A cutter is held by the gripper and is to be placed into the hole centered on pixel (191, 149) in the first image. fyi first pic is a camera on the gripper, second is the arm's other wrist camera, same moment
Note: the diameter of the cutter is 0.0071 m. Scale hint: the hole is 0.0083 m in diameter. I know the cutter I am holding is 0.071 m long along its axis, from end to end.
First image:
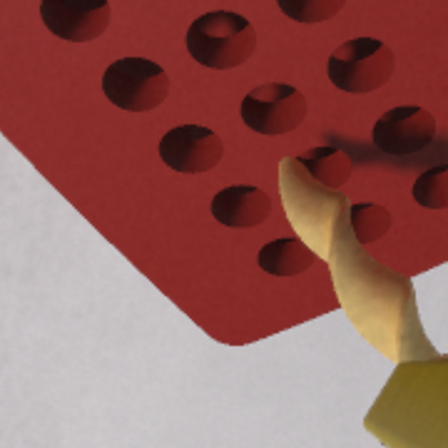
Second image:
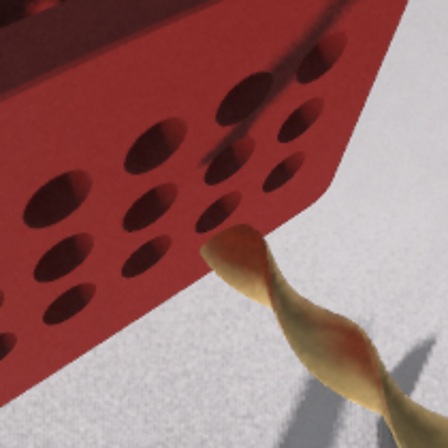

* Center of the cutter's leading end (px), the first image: (297, 178)
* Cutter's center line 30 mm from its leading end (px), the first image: (395, 322)
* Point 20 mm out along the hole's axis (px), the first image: (188, 266)
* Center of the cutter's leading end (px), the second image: (224, 239)
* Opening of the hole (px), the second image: (146, 256)
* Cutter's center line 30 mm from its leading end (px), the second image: (400, 411)
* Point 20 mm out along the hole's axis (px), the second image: (243, 372)
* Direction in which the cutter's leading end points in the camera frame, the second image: [-0.66, -0.47, 0.58]
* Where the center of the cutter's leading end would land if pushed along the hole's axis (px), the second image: (181, 189)
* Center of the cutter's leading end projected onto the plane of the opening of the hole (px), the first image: (292, 133)
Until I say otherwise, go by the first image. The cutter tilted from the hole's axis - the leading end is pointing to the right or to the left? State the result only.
Left
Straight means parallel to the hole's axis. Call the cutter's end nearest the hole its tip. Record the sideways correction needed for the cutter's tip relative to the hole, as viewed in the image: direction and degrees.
Right, 13°
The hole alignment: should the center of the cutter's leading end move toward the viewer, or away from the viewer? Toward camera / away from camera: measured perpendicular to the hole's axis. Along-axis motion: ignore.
Away
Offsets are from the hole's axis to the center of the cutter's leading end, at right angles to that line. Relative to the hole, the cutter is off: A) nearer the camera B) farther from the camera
A
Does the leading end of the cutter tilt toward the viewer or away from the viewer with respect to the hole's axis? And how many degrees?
Away, 14°
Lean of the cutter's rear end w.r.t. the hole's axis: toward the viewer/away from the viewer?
Toward
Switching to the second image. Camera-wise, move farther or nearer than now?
Farther
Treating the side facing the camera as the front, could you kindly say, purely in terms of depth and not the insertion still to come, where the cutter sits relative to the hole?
In front of it
